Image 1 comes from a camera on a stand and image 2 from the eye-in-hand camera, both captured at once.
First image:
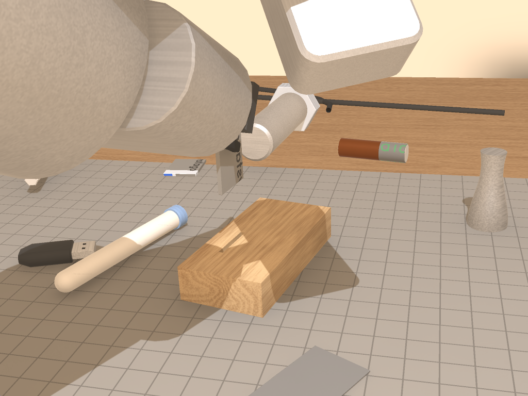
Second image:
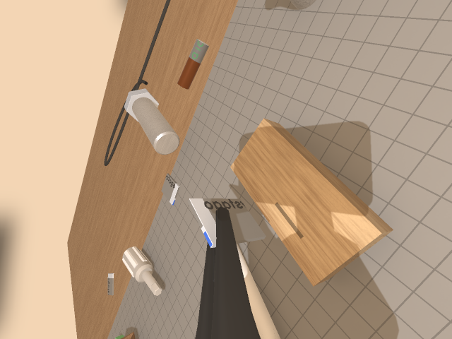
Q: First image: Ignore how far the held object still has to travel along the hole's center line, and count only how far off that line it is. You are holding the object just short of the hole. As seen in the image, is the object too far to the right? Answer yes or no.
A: Yes
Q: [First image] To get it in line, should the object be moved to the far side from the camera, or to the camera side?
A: To the camera side, 2.7 mm.
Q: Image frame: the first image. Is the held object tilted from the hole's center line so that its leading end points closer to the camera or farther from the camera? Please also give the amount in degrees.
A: 0.0°
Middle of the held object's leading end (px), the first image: [231, 186]
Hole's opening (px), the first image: [232, 241]
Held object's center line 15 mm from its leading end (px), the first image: [229, 157]
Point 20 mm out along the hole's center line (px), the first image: [229, 205]
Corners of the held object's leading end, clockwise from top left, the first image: [218, 194], [239, 177], [243, 178], [222, 195]
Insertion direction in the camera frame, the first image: [0.04, 0.92, 0.38]
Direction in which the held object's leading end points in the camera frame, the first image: [0.04, 0.92, 0.38]
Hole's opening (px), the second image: [288, 219]
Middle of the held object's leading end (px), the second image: [251, 217]
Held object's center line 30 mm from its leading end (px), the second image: [202, 221]
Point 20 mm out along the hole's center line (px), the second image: [266, 221]
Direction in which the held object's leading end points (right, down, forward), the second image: [0.75, 0.11, 0.65]
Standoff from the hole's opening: 29.1 mm
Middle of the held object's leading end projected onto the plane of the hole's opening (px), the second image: [285, 215]
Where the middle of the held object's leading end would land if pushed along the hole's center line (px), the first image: [234, 239]
